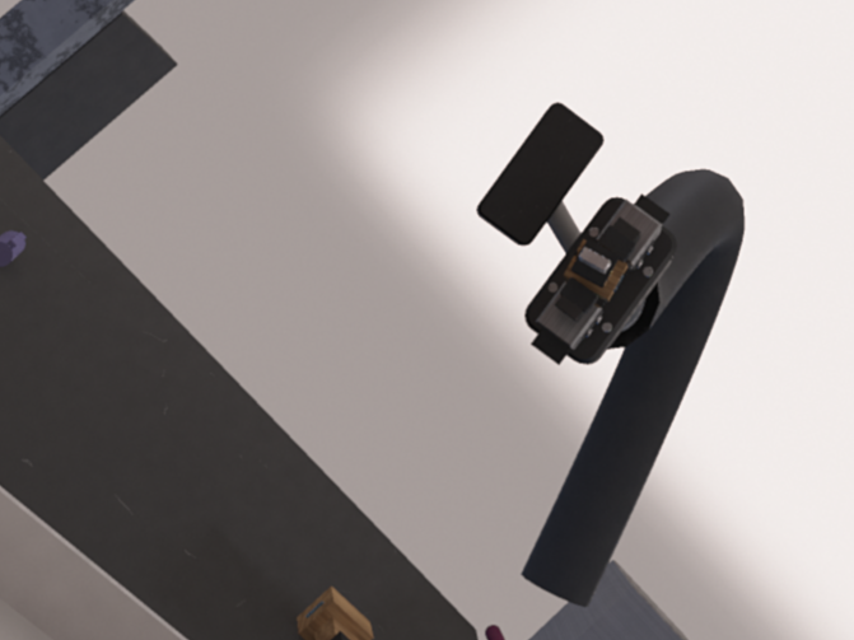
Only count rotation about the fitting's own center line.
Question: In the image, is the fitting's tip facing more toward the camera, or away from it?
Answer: Toward

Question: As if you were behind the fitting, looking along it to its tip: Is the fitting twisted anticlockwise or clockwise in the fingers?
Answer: Clockwise

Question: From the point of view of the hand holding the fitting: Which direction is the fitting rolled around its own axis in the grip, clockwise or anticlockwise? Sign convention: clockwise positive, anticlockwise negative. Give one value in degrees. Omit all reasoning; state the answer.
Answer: 7
